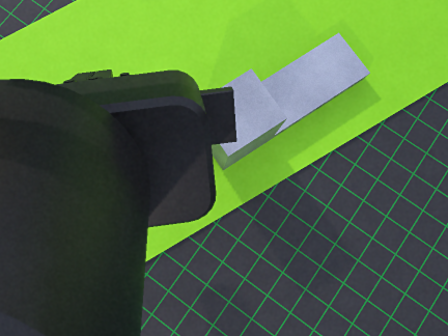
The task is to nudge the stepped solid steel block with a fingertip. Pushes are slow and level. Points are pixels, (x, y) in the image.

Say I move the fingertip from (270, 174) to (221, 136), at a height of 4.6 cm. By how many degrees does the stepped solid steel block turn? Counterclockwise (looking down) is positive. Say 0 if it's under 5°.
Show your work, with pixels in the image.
In the image, it goes mostly left.
The center of mass is at (257, 111). Projected to the push's height, it's at (264, 98).
The push's line passes below the center of mass.
Pushing left, below the center of mass, turns it clockwise.
Answer: -21
